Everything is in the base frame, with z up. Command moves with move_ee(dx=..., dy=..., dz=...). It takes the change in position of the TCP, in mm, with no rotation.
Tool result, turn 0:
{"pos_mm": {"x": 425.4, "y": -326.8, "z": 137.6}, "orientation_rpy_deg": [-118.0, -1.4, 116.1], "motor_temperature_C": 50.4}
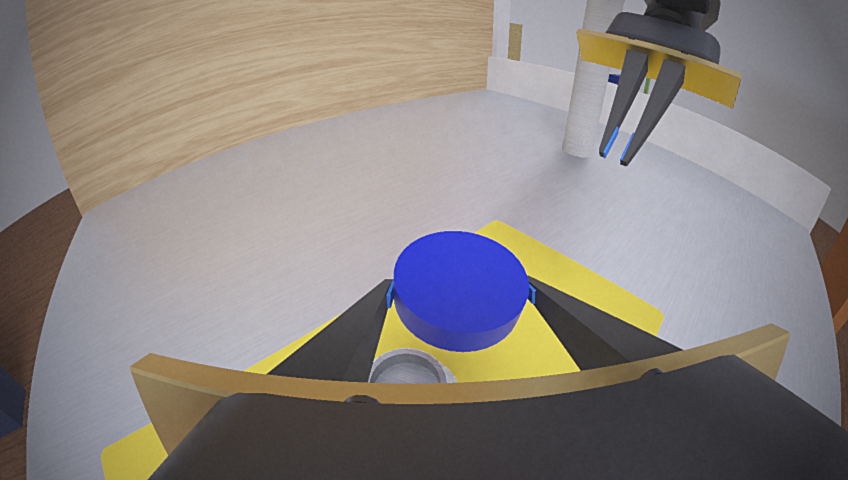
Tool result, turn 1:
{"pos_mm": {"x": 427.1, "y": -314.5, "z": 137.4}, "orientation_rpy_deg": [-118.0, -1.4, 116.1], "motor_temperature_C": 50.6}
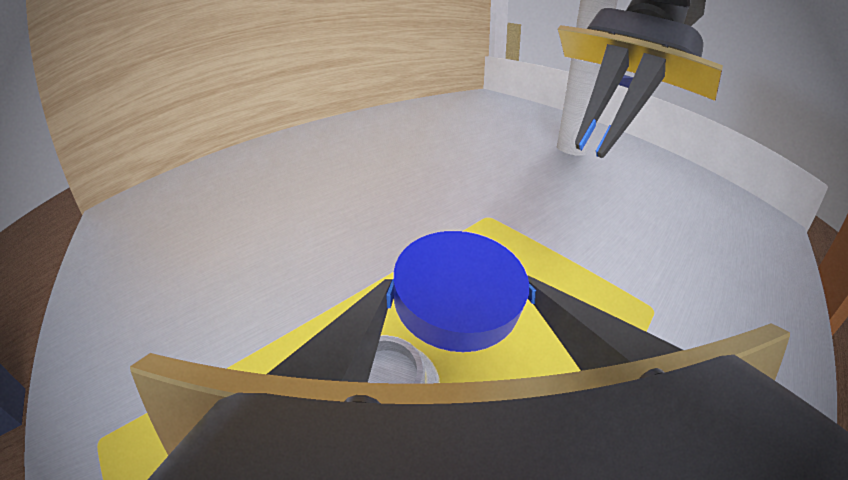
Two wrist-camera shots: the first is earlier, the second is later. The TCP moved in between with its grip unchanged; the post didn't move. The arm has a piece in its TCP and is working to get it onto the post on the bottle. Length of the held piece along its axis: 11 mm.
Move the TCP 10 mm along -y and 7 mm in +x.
move_ee(dx=7.0, dy=-10.0, dz=0.0)

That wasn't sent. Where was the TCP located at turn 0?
{"x": 425.4, "y": -326.8, "z": 137.6}
